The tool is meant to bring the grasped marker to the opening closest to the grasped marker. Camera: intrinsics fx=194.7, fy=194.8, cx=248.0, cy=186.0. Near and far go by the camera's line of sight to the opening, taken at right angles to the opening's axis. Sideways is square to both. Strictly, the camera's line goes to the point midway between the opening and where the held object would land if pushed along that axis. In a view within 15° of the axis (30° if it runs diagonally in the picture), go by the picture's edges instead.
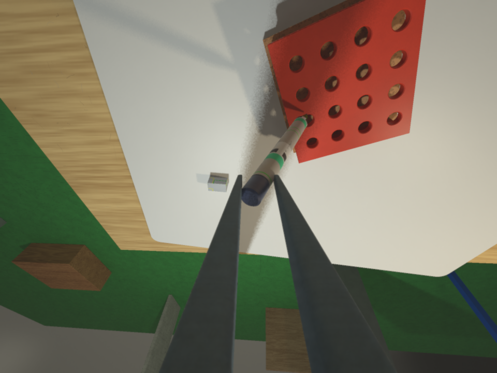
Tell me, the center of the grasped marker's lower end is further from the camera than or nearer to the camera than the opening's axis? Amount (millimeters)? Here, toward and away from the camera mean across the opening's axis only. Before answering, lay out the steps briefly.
Leading end at (306, 114), opening at (307, 120)
Gap along the axis ≈ 2.6 mm
Pushed straight in, it lands at (306, 113)
Its miss has a component of 7.3 px nearer to the camera
Scale that way ≈ 0.92 px/mm
Offset = 7.3 / 0.92 = 7.9 mm
So: nearer, 7.9 mm

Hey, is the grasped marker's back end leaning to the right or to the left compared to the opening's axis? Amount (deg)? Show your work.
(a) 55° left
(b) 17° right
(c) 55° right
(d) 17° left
Leading end at (306, 114)
50 mm back along its center line: (294, 132)
If it were straight, that would be at (317, 135)
The difference has a component of 19.5 px to the left
At about 1.32 px/mm, that's 19.5 / 1.32 = 14.8 mm
Its back end leans asin(14.8 / 50) = 17° that way, so its leading end points to the right
So: d

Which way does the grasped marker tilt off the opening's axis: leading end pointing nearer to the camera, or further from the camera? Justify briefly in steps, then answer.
Leading end at (306, 114)
50 mm back along its center line: (294, 132)
If it were straight, that would be at (317, 135)
The difference has a component of 11.4 px nearer to the camera
At about 1.11 px/mm, that's 11.4 / 1.11 = 10.3 mm
Its back end leans asin(10.3 / 50) = 12° that way, so its leading end points further from the camera
So: further
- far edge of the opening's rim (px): (310, 125)
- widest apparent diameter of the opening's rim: 13 px
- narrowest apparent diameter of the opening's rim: 11 px
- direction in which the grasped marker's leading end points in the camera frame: [0.42, -0.57, 0.71]
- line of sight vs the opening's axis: 24°
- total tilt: 21°
